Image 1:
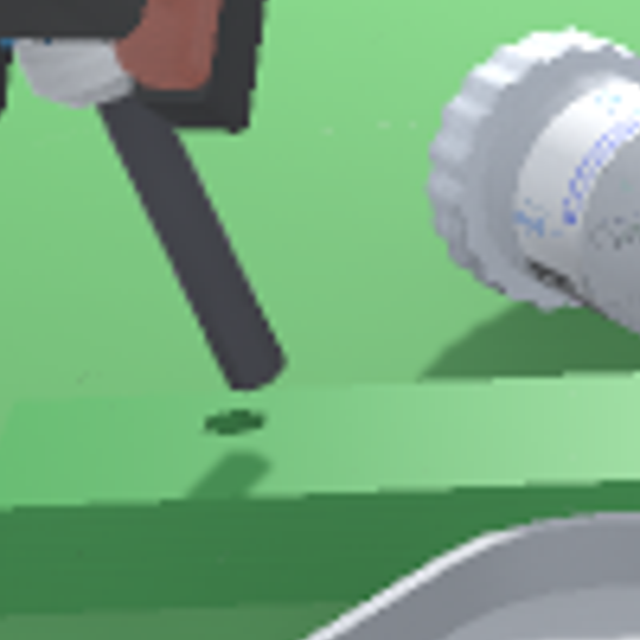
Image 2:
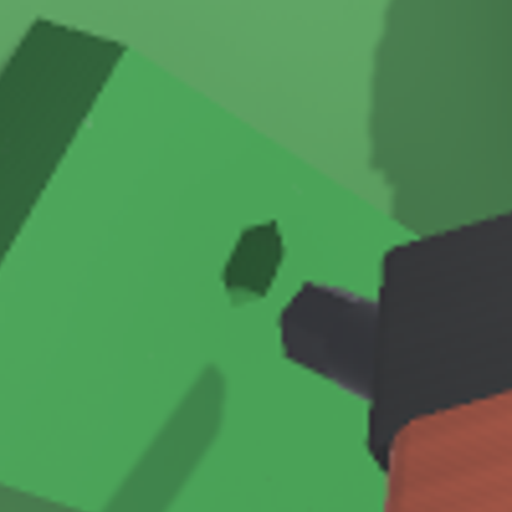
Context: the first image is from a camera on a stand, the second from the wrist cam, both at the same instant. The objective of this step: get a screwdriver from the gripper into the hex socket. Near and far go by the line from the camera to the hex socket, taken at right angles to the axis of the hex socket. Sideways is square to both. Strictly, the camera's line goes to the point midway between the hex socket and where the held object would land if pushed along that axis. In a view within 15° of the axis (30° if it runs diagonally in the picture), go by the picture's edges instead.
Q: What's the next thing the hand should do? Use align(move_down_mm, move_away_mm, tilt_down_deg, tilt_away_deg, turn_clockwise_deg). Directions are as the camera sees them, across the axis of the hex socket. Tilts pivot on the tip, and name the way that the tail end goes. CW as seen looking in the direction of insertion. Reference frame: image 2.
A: align(-2.7, -3.8, -1, 18, -16)
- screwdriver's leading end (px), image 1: (259, 379)
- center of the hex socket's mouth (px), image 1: (234, 422)
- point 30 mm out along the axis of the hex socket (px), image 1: (210, 186)
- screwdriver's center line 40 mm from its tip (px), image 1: (120, 84)
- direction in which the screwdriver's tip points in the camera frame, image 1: [0.40, 0.84, 0.37]
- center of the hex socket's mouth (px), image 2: (254, 263)
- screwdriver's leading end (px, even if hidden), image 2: (309, 320)
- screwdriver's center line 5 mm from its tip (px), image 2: (334, 331)
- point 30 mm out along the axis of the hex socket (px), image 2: (486, 357)
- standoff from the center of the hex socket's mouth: 6.4 mm
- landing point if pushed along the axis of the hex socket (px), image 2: (264, 301)
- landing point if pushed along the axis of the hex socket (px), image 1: (265, 429)
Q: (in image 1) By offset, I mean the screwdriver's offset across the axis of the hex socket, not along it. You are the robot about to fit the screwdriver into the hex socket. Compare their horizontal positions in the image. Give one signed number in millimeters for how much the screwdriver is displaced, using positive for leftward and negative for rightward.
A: -3.5 mm
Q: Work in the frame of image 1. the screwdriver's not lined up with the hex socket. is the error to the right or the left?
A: to the right
